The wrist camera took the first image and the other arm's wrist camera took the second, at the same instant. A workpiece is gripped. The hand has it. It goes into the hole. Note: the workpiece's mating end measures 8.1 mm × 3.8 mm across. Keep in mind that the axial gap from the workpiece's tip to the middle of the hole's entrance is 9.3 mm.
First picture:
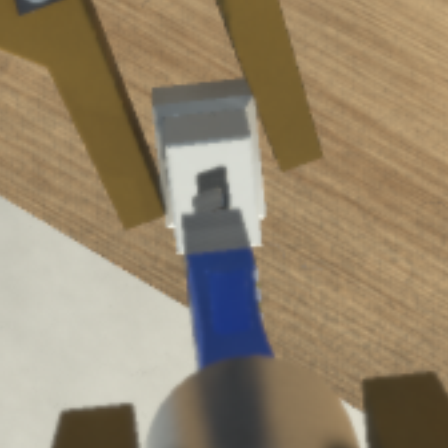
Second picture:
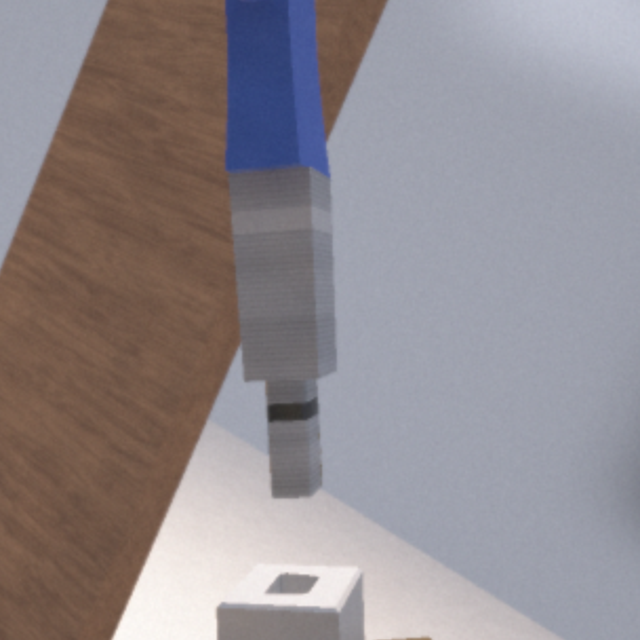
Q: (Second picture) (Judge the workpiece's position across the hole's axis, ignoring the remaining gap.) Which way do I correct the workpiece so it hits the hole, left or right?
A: left
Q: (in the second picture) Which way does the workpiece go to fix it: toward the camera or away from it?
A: Away from the camera, 1.0 mm.
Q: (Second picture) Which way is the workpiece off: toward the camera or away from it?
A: Toward the camera, 1.0 mm.
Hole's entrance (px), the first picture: (214, 196)
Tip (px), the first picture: (208, 217)
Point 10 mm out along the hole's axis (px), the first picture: (217, 224)
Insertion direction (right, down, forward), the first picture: [-0.01, -0.28, 0.96]
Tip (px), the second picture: (298, 491)
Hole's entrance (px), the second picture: (293, 584)
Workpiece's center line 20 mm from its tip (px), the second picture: (287, 285)
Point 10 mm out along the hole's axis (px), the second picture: (289, 483)
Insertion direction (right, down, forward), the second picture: [0.04, 1.00, 0.04]
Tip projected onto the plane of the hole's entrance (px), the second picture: (301, 586)
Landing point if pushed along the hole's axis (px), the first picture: (205, 191)
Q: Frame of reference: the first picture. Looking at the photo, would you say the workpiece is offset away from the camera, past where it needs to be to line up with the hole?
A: No
